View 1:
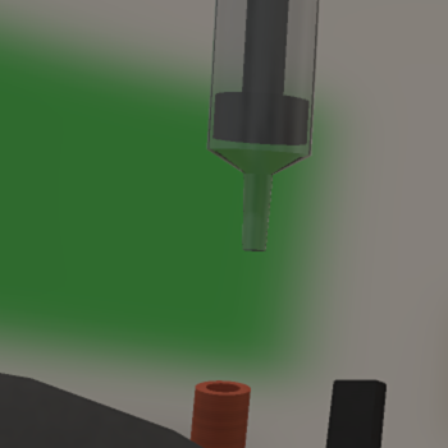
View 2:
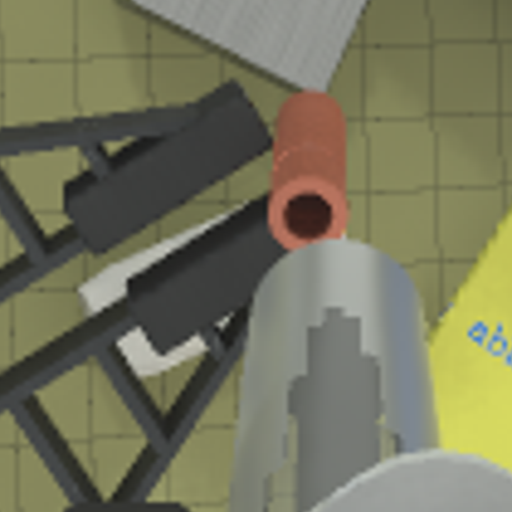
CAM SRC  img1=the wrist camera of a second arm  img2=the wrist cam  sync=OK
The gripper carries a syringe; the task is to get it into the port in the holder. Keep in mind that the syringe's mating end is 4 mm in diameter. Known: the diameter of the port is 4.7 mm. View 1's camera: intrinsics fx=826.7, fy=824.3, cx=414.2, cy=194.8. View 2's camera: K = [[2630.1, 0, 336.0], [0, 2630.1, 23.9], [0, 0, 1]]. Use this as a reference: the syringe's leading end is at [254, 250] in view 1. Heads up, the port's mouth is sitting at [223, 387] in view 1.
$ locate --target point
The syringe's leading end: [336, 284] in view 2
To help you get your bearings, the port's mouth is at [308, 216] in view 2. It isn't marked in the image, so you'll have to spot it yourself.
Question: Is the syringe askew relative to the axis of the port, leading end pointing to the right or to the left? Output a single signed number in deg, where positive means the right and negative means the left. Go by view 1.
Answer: 2
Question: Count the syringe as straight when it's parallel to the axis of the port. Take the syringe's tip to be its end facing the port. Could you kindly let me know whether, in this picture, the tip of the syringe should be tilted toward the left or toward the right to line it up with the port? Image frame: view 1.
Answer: The tip should be tilted toward the left.
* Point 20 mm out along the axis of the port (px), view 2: [306, 277]
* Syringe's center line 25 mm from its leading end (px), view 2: [337, 362]
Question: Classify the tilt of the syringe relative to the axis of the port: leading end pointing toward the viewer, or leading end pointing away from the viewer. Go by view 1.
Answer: Toward
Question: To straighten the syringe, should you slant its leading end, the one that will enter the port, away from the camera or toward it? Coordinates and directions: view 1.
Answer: away
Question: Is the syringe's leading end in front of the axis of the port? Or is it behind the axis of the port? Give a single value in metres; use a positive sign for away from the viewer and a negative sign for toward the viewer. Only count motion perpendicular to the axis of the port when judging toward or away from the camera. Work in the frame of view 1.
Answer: 0.0014
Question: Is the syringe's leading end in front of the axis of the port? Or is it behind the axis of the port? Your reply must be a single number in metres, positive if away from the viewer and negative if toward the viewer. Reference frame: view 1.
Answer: 0.0014
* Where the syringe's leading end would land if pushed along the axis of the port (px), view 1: [241, 385]
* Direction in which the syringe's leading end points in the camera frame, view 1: [-0.05, 1.00, -0.01]
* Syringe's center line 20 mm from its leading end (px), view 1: [262, 107]
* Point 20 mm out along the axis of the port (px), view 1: [236, 243]
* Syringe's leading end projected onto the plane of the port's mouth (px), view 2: [336, 225]
